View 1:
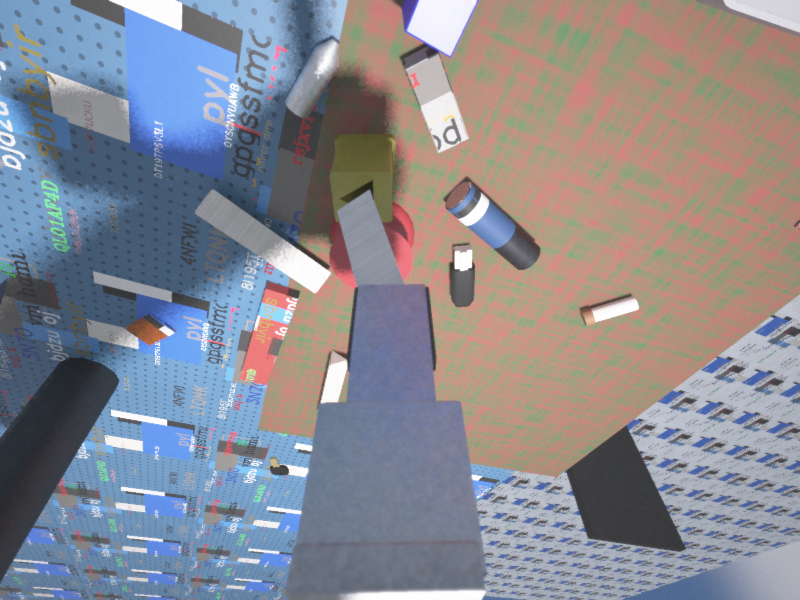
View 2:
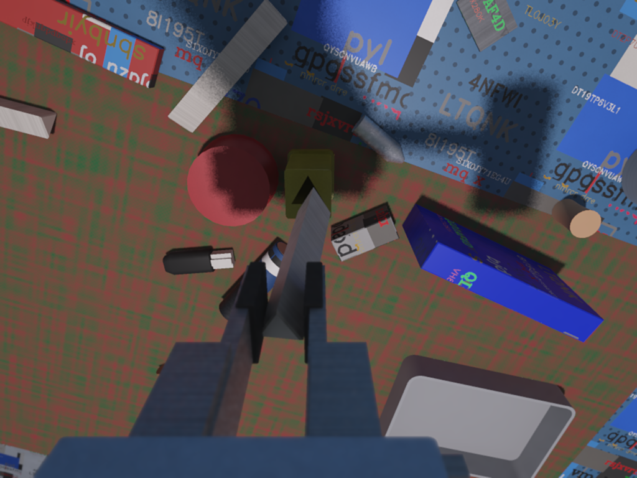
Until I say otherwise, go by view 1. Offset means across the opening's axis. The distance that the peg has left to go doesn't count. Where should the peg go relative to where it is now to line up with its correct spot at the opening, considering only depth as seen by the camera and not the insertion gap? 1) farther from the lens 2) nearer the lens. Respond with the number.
1
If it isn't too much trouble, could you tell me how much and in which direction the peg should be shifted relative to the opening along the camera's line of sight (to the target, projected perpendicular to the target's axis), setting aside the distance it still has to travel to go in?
4.0 mm away from the camera
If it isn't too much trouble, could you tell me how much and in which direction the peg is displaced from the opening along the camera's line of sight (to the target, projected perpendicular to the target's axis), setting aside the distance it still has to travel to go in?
4.0 mm toward the camera
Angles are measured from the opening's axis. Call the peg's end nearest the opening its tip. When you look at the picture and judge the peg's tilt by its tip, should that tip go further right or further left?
The tip should go further right.
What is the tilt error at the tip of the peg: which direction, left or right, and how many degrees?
Left, 14.8°
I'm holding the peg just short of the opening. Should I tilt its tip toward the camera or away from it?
Away from the camera.
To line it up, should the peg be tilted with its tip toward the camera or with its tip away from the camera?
Tilt it 4.4° with its tip away from the camera.
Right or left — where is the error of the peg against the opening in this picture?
Left
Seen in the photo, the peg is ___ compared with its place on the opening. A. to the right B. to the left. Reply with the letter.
B
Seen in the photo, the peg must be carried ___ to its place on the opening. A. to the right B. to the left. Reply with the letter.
A
